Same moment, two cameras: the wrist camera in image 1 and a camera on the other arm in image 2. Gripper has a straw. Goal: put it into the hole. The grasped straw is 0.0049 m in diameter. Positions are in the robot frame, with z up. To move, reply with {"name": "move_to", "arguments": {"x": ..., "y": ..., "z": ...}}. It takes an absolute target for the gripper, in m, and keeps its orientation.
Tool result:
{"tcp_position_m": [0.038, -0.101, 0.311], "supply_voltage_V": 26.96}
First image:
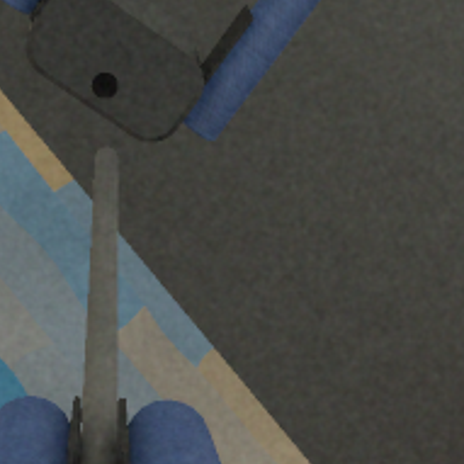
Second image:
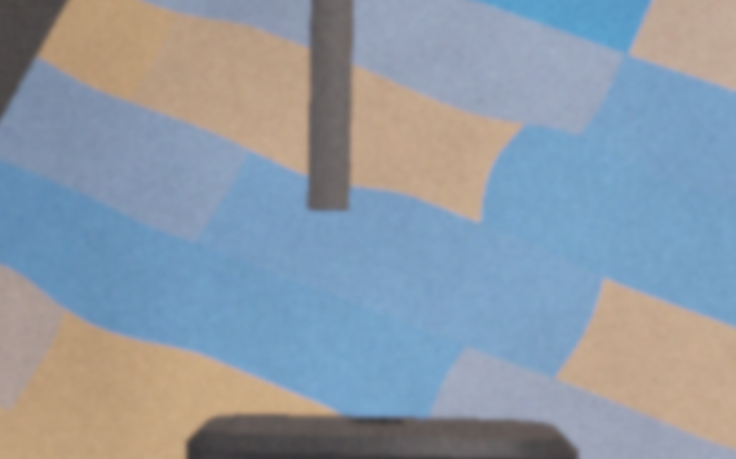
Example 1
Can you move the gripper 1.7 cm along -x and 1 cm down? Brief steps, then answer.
Now at [0.038, -0.101, 0.311]
Move by [-0.017, 0.000, -0.010]
x: 0.038 - 0.017 = 0.021
y: -0.101 + 0.000 = -0.101
z: 0.311 - 0.010 = 0.301
Answer: {"name": "move_to", "arguments": {"x": 0.021, "y": -0.101, "z": 0.301}}
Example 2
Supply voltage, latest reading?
26.96 V
